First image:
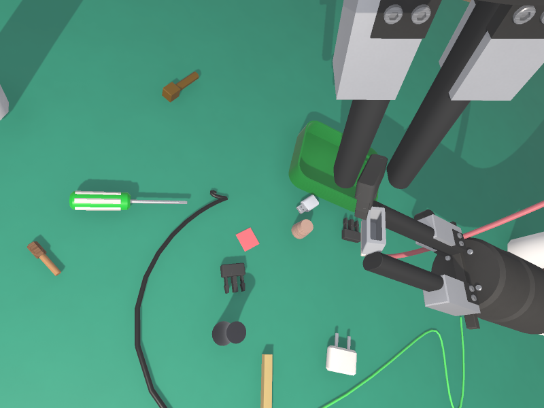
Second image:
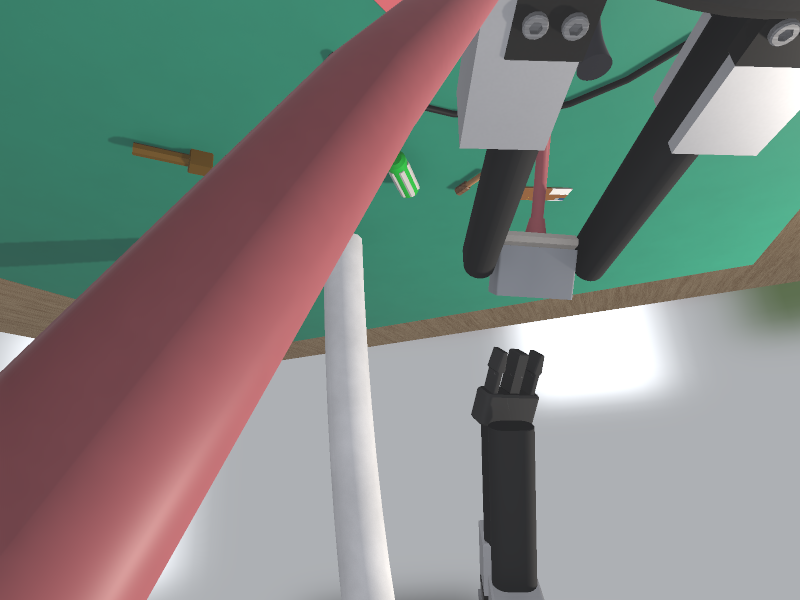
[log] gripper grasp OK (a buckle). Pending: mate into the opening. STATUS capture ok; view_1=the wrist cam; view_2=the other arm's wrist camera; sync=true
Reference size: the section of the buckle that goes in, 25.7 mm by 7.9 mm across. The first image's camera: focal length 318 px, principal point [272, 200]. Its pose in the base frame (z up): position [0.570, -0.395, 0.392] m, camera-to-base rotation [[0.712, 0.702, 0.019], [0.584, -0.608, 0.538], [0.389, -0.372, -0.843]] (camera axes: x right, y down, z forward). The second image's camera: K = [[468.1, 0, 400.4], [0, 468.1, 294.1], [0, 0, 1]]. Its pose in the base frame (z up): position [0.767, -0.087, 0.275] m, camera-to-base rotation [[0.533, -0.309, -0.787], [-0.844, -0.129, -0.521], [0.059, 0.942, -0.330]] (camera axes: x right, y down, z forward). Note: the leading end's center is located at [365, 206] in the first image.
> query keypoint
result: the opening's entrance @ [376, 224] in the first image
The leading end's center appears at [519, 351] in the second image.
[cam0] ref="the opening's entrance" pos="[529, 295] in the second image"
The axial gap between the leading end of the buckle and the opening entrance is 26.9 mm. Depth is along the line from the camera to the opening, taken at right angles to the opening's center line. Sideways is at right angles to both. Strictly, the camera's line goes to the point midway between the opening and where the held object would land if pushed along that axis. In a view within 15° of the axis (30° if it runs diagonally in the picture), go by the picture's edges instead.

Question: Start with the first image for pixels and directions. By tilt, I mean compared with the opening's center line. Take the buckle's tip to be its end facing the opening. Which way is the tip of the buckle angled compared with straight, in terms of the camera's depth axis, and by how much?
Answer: Toward the camera, 6°

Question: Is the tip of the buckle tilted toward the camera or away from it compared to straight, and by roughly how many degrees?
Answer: Toward the camera, 6°

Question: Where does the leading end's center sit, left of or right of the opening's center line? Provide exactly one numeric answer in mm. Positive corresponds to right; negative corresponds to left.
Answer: -11

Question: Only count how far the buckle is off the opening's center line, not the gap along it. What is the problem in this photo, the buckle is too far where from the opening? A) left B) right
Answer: A

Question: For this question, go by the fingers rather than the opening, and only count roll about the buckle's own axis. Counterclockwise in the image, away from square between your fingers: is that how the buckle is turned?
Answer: No

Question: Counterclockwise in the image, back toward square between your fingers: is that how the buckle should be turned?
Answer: Yes

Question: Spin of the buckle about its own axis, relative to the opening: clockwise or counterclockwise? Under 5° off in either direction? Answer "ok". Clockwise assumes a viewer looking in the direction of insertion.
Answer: Clockwise

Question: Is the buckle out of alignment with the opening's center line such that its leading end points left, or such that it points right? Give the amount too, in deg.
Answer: Right, 6°

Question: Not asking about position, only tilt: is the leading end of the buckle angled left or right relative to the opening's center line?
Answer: Right

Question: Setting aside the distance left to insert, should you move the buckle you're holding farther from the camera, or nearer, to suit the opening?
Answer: Farther
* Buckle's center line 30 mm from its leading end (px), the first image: [372, 174]
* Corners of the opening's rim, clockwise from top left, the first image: [370, 209], [381, 210], [382, 240], [370, 239]
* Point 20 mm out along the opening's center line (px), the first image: [382, 210]
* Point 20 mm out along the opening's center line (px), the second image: [524, 342]
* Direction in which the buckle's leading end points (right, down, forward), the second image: [0.20, -0.96, -0.17]
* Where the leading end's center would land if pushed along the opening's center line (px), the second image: [525, 292]
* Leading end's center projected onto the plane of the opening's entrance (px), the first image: [358, 225]

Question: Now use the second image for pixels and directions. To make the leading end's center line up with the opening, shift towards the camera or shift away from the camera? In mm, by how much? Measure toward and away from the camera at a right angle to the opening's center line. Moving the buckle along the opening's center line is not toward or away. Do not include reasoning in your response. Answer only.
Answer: Towards, 13 mm

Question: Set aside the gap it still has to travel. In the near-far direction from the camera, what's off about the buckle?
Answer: It's too far from the camera.
